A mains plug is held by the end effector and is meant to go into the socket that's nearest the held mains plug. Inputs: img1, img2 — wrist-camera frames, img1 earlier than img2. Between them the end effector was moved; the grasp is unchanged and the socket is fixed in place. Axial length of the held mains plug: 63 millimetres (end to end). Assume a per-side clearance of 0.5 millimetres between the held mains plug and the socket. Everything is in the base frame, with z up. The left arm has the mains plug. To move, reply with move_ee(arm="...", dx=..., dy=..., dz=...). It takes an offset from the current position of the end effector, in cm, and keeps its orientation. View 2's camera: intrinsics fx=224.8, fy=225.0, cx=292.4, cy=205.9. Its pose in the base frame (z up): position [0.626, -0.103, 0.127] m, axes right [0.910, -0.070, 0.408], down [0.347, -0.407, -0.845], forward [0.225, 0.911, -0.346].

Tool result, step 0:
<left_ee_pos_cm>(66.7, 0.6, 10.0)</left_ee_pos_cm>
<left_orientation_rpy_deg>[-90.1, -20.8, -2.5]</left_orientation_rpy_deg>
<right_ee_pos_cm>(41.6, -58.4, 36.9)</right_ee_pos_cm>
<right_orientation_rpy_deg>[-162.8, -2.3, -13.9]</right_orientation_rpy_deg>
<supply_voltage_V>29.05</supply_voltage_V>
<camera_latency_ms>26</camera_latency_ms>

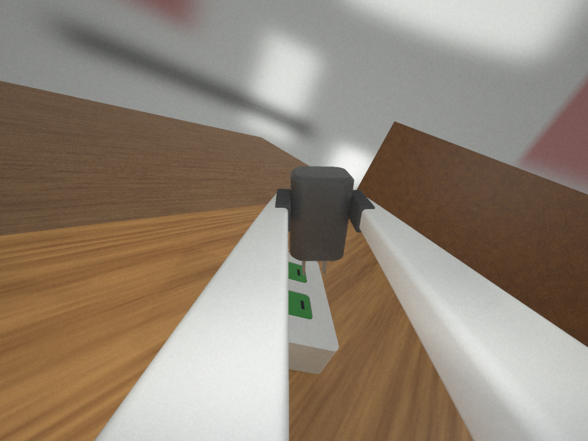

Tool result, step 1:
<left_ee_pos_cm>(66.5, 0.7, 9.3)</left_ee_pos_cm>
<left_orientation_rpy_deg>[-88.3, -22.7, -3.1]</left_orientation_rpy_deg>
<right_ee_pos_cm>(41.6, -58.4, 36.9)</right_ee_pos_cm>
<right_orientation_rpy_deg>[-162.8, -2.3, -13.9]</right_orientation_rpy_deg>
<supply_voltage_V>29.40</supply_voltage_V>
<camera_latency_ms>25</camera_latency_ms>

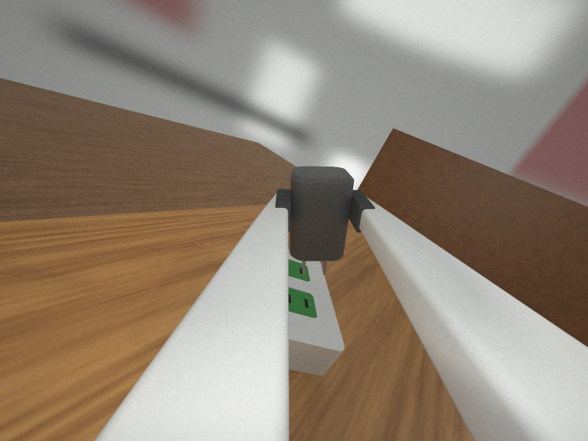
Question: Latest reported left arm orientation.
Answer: [-88.3, -22.7, -3.1]
